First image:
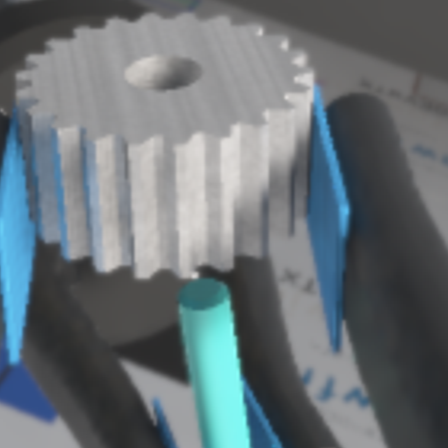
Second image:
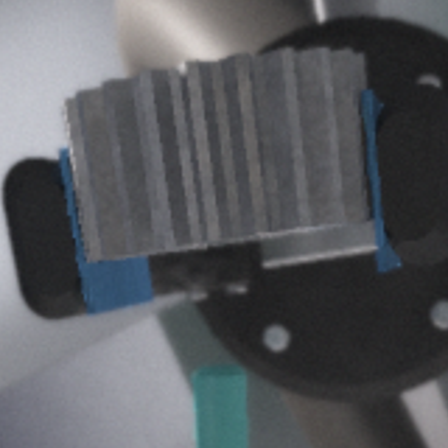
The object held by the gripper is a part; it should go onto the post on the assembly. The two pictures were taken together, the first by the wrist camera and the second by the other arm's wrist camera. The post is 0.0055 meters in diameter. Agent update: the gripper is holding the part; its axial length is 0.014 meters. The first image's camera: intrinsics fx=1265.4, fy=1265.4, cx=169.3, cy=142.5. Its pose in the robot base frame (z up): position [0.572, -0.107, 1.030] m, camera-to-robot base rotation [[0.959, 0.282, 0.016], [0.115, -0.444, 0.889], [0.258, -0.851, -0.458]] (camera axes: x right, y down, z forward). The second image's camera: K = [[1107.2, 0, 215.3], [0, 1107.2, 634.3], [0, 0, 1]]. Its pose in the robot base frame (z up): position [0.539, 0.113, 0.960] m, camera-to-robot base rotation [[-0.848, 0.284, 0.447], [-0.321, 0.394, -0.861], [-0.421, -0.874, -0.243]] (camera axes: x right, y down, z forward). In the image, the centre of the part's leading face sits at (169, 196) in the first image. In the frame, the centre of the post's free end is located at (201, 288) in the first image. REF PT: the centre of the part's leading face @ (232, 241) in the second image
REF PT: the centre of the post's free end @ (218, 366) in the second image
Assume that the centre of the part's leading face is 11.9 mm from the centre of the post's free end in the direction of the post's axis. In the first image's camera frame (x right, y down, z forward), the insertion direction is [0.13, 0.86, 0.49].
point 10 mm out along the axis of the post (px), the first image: (189, 210)
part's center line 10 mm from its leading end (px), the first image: (165, 109)
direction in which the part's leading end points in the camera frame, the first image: [0.04, 0.87, 0.49]
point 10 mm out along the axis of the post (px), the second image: (214, 262)
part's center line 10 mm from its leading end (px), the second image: (217, 130)
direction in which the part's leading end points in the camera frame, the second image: [0.14, 0.94, 0.31]
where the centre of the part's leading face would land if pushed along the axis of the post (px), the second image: (236, 365)
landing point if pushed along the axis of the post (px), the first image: (184, 290)

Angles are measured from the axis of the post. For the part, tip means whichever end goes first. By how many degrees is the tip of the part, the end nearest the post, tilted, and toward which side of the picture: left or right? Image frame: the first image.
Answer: 5.6° to the left

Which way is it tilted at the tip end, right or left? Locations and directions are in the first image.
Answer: left
